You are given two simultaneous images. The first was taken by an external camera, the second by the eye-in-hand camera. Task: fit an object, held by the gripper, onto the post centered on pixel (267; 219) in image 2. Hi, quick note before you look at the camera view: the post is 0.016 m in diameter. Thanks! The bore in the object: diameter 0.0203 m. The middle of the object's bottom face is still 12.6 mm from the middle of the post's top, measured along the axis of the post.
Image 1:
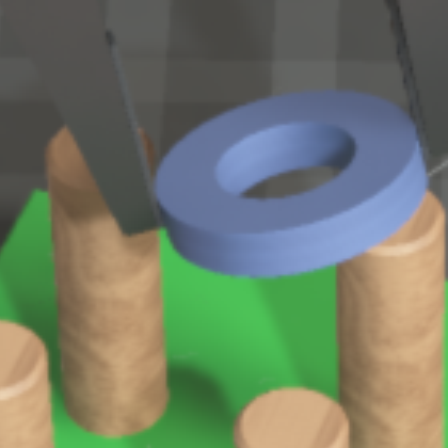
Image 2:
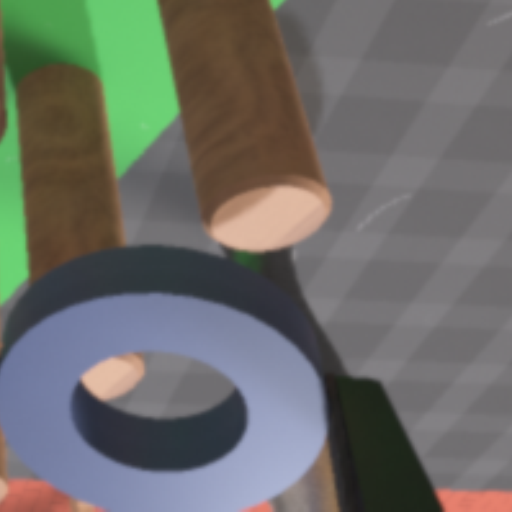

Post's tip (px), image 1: (389, 212)
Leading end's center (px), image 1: (296, 205)
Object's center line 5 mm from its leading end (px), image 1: (289, 175)
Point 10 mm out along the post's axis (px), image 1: (389, 162)
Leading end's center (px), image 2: (157, 360)
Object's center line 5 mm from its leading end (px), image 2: (158, 395)
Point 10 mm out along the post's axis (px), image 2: (286, 294)
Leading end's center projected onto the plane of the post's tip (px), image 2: (143, 265)
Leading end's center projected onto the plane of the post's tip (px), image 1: (298, 268)
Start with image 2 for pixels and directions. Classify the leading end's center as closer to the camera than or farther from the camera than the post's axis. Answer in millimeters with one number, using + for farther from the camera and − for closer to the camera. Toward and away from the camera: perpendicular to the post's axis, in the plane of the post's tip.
+6.0
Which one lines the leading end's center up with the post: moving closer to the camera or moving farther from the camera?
Closer
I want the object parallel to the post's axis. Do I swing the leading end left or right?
Left
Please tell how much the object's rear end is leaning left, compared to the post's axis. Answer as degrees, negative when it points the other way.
+6
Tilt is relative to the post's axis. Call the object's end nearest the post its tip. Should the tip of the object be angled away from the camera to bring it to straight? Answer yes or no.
no
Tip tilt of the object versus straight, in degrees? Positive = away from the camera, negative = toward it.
+15°
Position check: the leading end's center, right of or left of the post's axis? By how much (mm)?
Left, 16.4 mm
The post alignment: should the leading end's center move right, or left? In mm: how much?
Right, 16.4 mm
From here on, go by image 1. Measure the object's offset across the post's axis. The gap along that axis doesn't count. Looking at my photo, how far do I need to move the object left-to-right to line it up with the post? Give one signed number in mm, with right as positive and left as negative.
+13.3 mm
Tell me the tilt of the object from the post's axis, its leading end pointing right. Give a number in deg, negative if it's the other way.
+11
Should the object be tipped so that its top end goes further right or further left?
right
